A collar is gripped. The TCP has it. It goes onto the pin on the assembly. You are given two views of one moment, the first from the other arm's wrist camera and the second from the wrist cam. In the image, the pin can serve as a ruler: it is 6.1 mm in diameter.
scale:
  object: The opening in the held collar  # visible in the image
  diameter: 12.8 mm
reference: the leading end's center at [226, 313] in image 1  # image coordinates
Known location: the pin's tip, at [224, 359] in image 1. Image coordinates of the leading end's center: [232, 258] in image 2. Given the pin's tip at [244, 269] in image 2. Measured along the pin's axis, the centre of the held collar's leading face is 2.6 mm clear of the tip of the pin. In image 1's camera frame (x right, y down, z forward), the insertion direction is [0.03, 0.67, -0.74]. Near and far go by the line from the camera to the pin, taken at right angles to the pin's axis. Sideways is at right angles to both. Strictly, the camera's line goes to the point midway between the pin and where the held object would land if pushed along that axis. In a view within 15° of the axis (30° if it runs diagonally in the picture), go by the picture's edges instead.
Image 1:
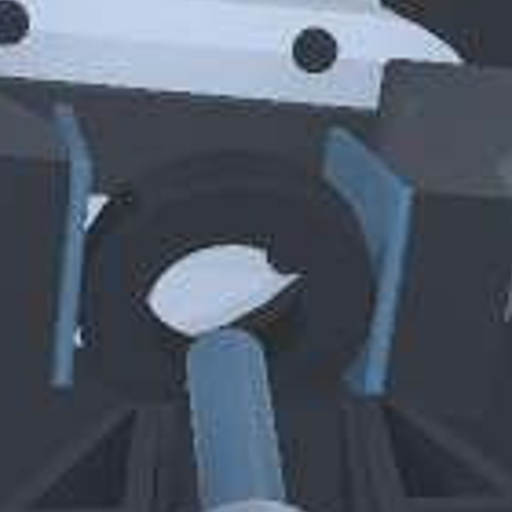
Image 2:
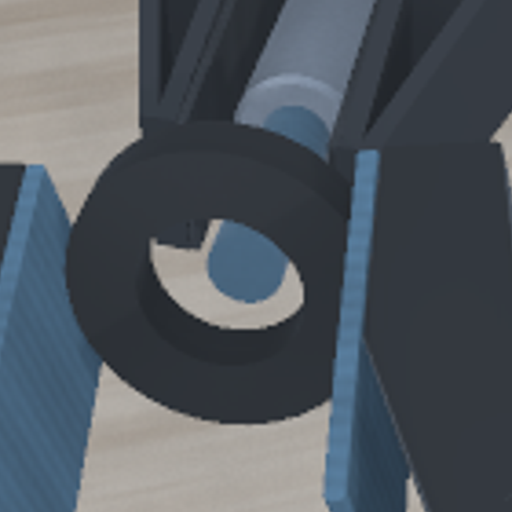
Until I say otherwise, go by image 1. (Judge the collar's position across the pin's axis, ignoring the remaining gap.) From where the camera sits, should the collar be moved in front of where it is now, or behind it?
behind
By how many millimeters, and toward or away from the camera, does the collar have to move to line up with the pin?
2.5 mm away from the camera.
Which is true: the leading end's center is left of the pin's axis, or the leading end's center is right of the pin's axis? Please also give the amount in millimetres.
Right, 0.6 mm
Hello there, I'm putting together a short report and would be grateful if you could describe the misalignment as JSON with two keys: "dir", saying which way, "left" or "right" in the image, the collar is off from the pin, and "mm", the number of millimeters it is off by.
{"dir": "right", "mm": 0.6}
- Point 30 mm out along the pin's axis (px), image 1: [199, 156]
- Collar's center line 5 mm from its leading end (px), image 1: [221, 276]
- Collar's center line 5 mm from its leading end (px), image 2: [219, 293]
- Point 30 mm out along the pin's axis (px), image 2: [157, 508]
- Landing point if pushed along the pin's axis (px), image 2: [239, 241]
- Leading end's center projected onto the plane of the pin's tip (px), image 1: [229, 333]
